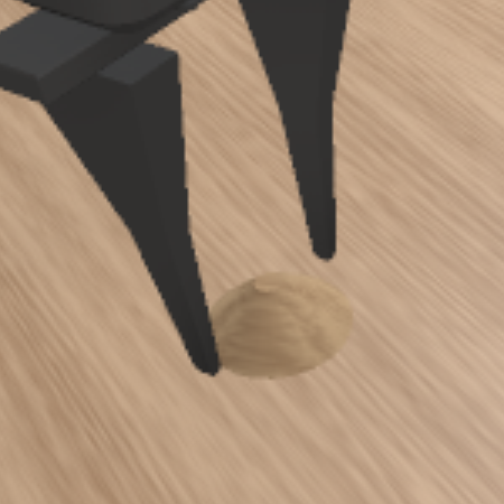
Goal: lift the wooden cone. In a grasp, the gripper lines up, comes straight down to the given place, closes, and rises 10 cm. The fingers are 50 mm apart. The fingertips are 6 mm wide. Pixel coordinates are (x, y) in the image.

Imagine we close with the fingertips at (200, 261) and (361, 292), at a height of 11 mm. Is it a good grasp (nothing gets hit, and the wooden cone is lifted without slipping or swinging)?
No.
